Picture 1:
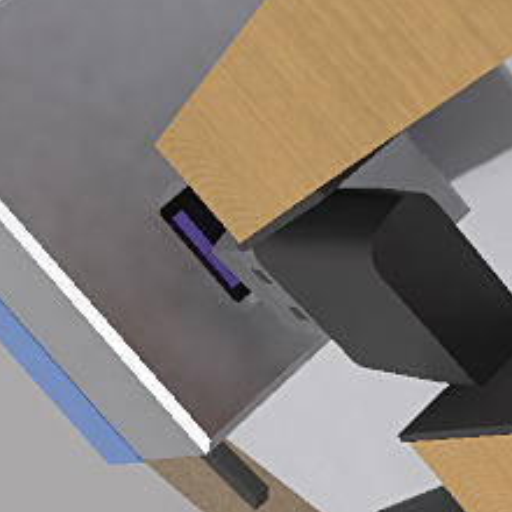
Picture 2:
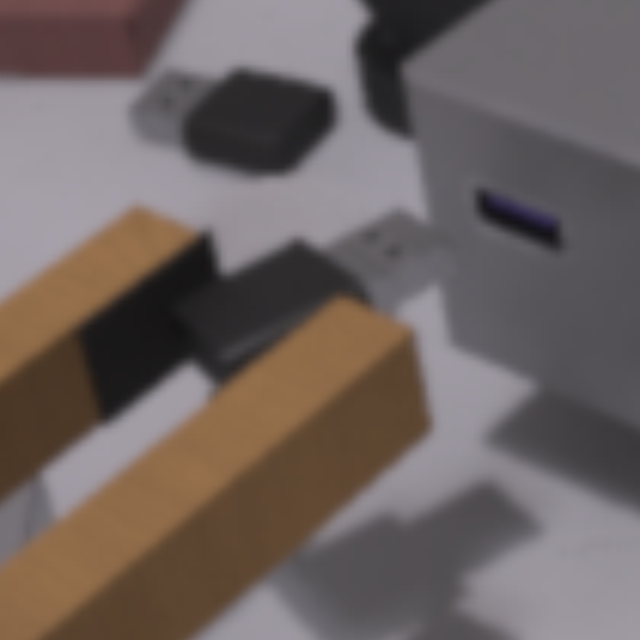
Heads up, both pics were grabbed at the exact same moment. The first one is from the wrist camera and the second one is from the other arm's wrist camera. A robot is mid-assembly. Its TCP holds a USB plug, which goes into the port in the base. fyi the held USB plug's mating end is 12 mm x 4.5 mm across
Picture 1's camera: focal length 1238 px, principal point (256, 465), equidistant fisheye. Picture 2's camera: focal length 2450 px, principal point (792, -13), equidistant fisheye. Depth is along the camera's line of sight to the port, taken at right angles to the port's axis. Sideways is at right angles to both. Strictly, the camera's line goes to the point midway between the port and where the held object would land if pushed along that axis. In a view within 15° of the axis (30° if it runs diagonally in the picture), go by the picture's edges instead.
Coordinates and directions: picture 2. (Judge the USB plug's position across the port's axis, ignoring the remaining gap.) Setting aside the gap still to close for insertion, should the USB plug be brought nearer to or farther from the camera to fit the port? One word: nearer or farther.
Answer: nearer
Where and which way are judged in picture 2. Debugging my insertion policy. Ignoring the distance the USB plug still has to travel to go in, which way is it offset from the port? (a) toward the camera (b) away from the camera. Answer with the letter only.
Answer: b
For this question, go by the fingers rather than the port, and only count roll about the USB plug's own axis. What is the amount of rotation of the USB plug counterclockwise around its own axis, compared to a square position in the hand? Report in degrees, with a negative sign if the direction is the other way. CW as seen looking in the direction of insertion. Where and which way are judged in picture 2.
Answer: 10
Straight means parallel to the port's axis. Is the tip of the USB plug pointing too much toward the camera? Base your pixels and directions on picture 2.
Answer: Yes
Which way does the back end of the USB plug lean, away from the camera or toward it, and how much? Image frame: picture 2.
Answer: Away from the camera, 15 degrees.
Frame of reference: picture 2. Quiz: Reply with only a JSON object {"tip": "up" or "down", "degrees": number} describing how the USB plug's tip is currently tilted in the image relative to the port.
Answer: {"tip": "down", "degrees": 10}
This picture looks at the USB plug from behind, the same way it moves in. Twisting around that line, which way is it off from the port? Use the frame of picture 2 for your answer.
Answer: Counterclockwise.
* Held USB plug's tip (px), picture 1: (264, 274)
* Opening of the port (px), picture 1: (215, 242)
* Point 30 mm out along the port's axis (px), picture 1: (304, 174)
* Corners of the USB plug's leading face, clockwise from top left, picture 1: (237, 215), (316, 297), (289, 331), (209, 250)
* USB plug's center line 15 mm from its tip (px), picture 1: (350, 281)
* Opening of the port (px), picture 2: (518, 219)
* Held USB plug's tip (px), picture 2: (430, 238)
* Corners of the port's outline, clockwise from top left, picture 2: (472, 184), (559, 218), (565, 255), (478, 221)
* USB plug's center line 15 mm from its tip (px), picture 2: (317, 298)
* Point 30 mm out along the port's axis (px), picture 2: (341, 364)
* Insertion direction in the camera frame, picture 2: [0.56, -0.45, 0.69]
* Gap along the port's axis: 9.0 mm
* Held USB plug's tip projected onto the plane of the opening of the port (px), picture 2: (481, 197)
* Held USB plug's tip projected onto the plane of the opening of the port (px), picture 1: (240, 288)
